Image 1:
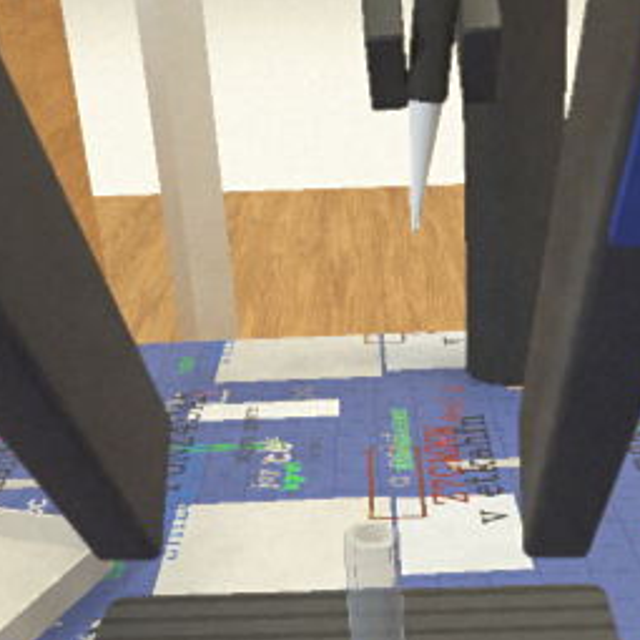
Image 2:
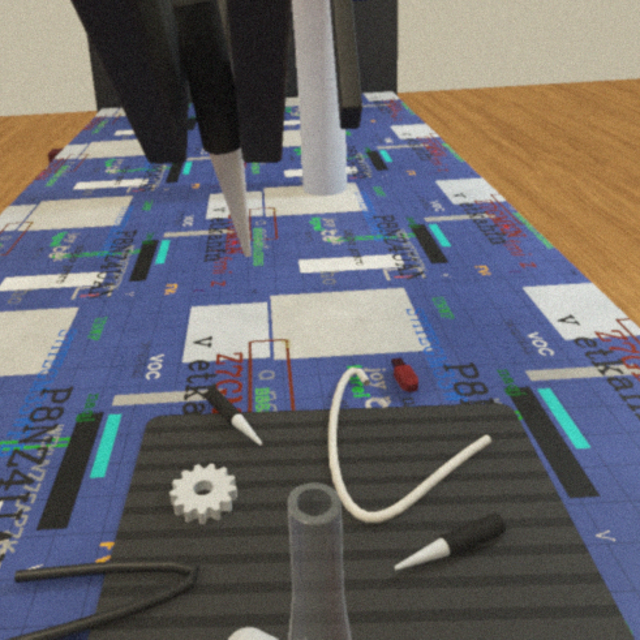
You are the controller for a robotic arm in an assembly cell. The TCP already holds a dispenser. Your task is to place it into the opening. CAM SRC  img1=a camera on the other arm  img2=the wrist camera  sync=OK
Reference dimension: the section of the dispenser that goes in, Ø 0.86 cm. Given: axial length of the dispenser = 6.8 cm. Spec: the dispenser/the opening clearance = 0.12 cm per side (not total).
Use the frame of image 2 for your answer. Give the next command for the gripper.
Swing the dispenser's back end 7 degrees right and 4 degrees away from the camera, pivoting on its leading end. Move the dispenser 15 mm right and 5 mm away from the camera. Then slide it straight in.
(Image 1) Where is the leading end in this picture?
(414, 228)
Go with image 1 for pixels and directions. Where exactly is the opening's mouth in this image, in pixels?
(371, 533)
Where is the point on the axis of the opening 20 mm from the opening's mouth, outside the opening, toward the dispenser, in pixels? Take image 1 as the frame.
(368, 472)
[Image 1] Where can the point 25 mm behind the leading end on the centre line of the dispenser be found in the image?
(424, 126)
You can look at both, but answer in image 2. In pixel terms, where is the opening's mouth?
(314, 502)
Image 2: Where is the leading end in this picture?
(248, 255)
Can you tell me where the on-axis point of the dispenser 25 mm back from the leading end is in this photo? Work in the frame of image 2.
(229, 169)
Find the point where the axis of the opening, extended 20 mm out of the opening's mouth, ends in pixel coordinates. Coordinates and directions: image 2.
(312, 449)
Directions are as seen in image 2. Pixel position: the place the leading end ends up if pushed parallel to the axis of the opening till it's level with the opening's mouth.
(266, 516)
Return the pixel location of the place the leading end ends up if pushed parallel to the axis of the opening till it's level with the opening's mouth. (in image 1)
(421, 524)
